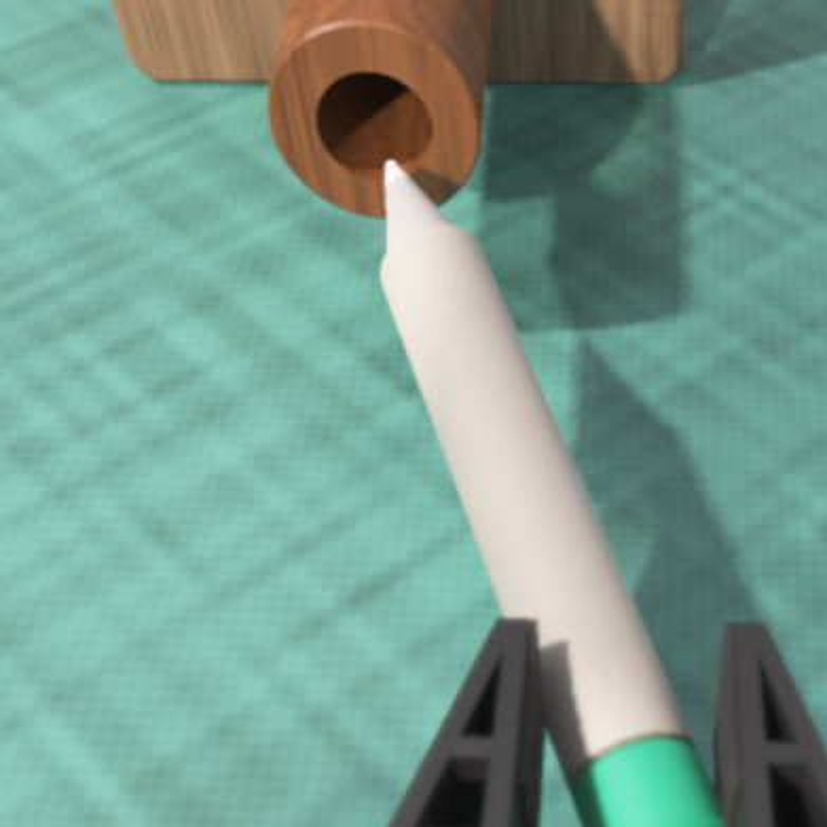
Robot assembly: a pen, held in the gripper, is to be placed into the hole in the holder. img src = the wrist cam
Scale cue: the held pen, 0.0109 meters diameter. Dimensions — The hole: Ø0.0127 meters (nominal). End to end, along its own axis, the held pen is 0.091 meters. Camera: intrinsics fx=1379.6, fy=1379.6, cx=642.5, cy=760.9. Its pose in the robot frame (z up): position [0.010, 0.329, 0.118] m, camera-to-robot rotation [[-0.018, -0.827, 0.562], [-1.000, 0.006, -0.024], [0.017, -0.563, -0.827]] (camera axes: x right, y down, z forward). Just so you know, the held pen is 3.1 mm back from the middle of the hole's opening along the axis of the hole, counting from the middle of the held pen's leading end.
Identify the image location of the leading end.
(391, 165)
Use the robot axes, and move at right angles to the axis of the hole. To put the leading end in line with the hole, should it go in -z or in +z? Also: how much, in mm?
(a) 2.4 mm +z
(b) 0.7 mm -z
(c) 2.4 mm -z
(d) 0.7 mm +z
a
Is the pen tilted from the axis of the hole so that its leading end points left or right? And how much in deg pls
left, 18°
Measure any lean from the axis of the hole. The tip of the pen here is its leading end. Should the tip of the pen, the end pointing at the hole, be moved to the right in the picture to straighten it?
Yes
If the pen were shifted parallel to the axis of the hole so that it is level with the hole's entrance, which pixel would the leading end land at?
(393, 148)
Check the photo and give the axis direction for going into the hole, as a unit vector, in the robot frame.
[1.00, 0.00, 0.00]
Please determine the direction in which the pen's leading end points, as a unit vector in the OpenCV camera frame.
[-0.33, -0.81, 0.49]
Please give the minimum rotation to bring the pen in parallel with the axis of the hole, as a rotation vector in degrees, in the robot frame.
[0, 3, -18]
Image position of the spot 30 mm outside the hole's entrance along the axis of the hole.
(346, 303)
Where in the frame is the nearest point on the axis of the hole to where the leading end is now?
(372, 144)
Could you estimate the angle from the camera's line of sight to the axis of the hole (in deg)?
32°
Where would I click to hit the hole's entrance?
(374, 128)
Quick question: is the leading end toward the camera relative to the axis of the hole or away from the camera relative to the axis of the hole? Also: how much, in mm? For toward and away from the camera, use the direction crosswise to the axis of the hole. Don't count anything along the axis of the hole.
away, 1.9 mm
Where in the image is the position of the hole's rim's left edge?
(316, 112)
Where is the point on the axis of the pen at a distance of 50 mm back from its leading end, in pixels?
(521, 490)
